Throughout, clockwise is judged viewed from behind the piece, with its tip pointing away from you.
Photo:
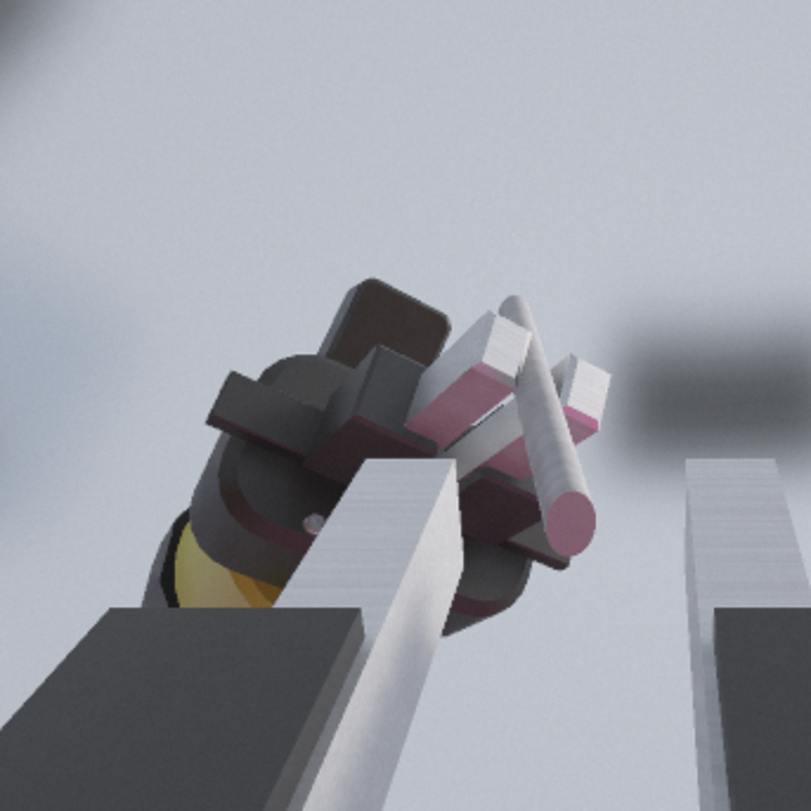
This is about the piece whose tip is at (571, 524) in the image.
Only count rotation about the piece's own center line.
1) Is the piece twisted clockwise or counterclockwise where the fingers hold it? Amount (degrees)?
clockwise, 31 deg
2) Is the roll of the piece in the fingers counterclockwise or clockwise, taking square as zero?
clockwise
